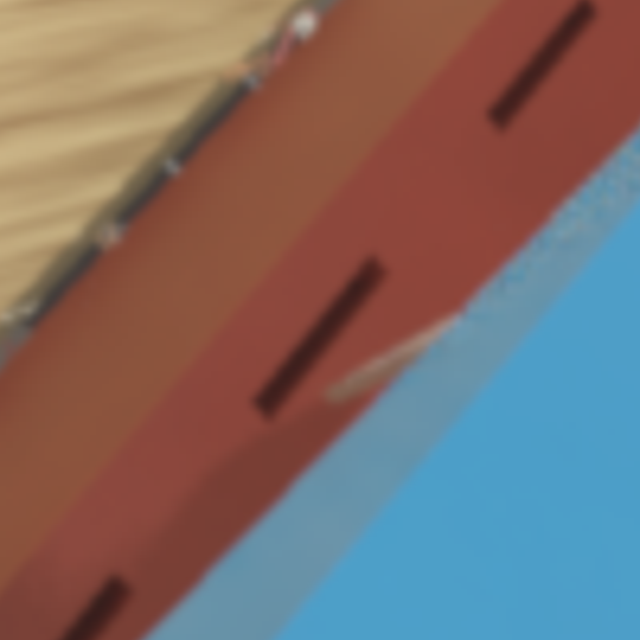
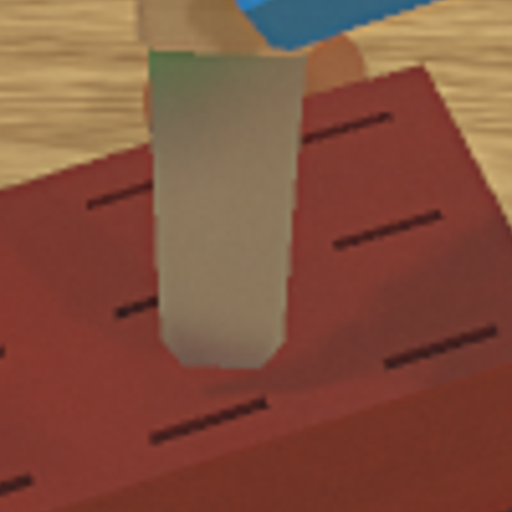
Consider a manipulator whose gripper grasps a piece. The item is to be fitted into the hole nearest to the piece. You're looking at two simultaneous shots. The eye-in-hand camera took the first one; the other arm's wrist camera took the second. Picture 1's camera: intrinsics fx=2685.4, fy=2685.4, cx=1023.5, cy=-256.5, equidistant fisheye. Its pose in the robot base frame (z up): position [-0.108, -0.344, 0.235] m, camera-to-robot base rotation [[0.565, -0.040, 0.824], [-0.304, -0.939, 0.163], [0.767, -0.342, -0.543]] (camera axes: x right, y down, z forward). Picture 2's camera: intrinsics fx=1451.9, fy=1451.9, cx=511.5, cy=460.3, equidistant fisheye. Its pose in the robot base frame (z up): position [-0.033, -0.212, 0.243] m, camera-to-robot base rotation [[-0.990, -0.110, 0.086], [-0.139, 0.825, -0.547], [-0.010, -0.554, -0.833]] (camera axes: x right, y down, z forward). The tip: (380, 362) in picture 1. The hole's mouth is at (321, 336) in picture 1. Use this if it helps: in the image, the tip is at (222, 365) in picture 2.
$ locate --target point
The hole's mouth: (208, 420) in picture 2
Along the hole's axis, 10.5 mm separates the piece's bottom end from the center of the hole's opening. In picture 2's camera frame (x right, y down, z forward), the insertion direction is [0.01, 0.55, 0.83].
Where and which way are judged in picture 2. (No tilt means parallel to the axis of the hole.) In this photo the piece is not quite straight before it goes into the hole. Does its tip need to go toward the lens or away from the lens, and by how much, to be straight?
Toward the lens, 8°
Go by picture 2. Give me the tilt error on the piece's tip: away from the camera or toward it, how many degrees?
Away from the camera, 8°
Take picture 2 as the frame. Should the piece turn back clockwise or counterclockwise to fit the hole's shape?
counterclockwise
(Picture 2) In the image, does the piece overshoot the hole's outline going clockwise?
Yes.
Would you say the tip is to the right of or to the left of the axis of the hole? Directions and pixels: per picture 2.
Right
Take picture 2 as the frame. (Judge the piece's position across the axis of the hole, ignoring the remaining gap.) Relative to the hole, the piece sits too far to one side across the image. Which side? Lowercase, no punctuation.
right
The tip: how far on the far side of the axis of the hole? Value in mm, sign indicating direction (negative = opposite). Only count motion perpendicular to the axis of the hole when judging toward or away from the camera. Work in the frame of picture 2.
2
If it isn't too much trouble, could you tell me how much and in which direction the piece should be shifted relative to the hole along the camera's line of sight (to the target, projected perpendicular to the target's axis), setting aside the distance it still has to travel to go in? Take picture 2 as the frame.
2 mm toward the camera
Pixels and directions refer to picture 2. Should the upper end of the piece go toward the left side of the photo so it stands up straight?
Yes
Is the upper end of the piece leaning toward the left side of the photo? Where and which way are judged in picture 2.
No
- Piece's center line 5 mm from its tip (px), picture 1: (407, 350)
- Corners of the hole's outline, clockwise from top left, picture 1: (371, 252), (389, 273), (269, 424), (250, 401)
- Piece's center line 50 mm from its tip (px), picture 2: (224, 162)
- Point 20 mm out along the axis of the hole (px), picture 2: (185, 345)
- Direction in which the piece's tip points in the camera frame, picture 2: [-0.17, 0.47, 0.86]
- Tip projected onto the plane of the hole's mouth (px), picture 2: (233, 404)
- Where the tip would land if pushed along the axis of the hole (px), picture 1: (305, 385)
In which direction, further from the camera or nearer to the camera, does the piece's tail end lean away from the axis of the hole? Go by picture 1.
Nearer
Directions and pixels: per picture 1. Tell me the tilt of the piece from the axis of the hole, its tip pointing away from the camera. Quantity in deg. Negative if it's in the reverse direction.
11
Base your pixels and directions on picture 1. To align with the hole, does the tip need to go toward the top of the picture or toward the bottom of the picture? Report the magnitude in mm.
Up, 4 mm
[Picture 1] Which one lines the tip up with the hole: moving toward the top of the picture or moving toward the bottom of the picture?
Up
